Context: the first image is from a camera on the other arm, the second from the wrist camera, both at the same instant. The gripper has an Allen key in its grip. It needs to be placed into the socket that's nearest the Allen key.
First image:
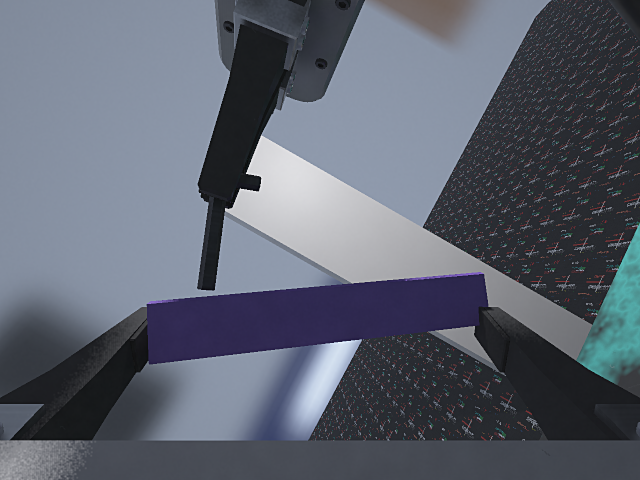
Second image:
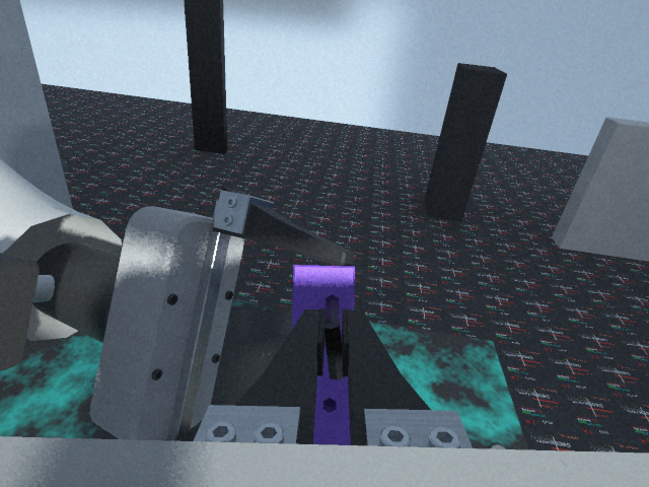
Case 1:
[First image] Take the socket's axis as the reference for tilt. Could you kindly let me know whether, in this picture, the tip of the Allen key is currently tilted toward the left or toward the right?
The tip is tilted toward the left.
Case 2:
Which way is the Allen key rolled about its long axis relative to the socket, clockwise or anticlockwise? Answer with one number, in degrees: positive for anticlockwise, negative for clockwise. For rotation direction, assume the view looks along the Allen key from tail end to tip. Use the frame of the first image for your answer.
7.7
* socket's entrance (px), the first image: (206, 296)
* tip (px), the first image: (205, 290)
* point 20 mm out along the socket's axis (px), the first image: (203, 231)
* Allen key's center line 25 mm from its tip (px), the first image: (216, 210)
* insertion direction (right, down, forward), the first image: [0.09, 0.99, -0.12]
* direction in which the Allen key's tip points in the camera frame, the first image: [-0.08, 0.98, -0.16]
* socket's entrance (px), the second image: (332, 301)
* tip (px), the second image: (332, 302)
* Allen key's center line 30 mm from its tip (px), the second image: (332, 327)
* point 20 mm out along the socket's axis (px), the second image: (332, 306)
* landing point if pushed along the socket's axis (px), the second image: (332, 301)
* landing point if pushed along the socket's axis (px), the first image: (206, 296)
